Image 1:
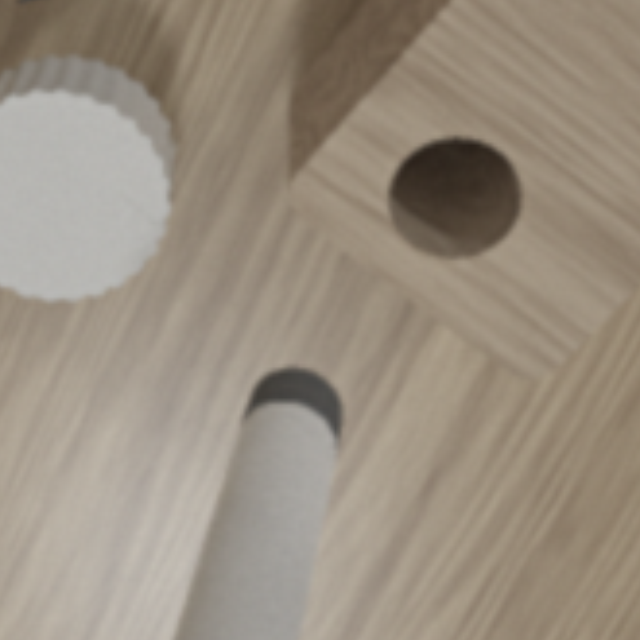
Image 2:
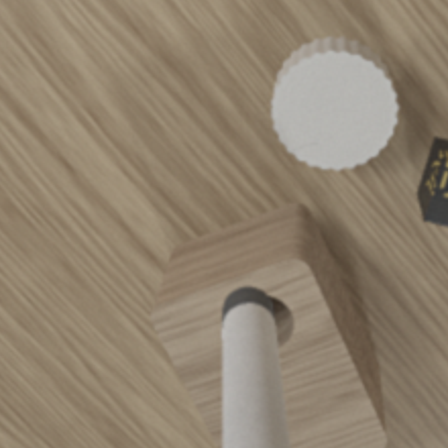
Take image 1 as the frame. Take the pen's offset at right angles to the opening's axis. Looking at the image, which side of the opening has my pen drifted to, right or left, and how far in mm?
Left, 20.7 mm
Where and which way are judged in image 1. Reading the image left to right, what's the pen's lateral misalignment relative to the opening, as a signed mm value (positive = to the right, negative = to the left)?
-20.7 mm
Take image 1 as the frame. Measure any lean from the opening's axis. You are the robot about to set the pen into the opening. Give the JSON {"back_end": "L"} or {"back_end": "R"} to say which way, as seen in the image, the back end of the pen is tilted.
{"back_end": "L"}
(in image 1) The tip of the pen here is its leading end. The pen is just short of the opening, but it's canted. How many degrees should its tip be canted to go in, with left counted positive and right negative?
+7°
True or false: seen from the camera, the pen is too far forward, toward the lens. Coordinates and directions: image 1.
False
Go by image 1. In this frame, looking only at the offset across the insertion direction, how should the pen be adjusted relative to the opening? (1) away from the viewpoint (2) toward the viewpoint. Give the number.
2
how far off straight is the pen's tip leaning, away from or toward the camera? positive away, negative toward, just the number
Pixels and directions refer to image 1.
+4°
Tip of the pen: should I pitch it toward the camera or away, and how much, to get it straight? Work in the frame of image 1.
Toward, 4°
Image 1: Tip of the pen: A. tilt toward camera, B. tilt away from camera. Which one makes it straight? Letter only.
A
